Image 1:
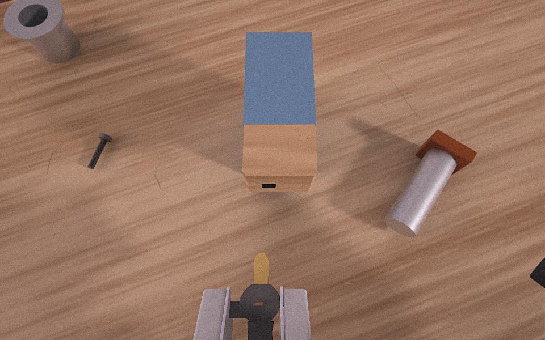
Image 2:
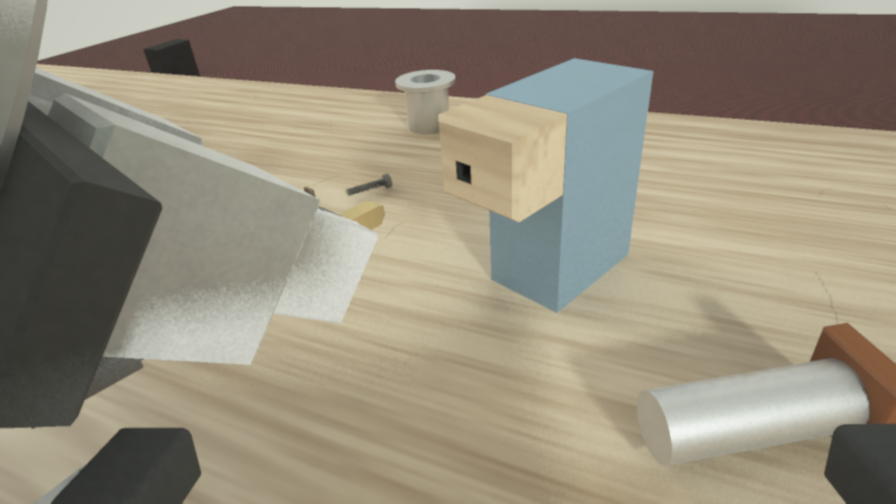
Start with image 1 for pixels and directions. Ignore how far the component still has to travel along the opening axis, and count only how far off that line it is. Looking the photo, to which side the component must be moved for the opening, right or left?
Right
